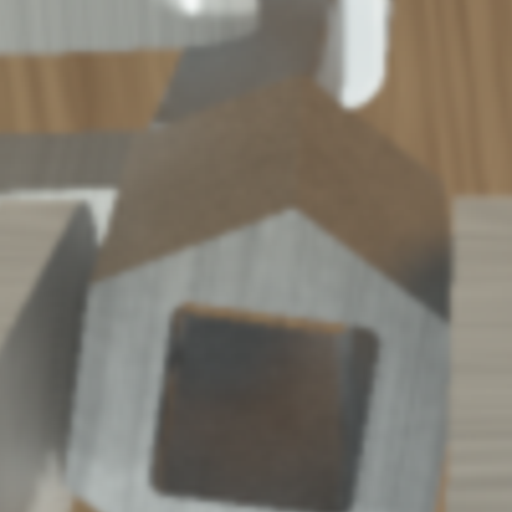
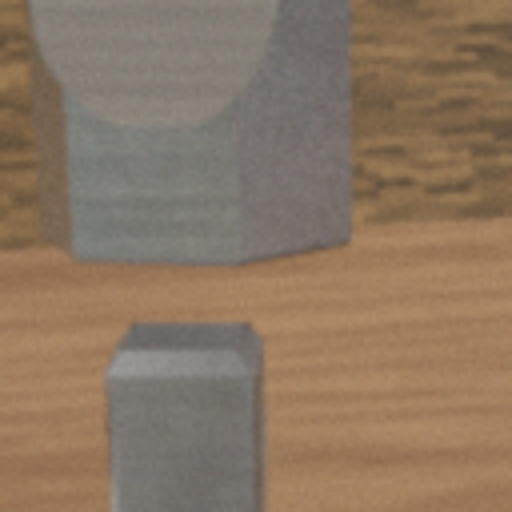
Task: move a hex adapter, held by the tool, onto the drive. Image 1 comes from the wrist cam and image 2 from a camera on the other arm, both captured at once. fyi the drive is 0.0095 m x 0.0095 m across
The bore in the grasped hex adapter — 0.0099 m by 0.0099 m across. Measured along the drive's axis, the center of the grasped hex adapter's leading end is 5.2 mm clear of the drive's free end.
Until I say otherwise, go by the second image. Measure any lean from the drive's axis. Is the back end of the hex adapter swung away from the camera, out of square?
Yes
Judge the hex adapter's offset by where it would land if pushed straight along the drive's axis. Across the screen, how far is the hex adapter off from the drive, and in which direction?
1 mm to the right
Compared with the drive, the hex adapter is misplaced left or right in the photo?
Right
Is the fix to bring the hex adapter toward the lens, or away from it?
Toward the lens, 3 mm.
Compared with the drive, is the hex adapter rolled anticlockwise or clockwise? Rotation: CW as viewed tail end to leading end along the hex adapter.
Clockwise
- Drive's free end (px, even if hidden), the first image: [228, 206]
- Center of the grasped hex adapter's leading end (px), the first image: [276, 242]
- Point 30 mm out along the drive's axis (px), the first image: [167, 409]
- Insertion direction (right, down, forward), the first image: [0.01, -0.30, 0.95]
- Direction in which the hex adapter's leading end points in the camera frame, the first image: [-0.04, -0.29, 0.96]
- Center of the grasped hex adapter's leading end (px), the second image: [193, 242]
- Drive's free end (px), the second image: [185, 336]
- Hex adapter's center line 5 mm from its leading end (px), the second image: [190, 162]
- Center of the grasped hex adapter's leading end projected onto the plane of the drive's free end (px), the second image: [196, 323]
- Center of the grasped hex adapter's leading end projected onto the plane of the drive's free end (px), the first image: [283, 213]
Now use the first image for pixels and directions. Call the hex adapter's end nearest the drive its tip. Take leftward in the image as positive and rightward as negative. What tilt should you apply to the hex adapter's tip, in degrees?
-3°
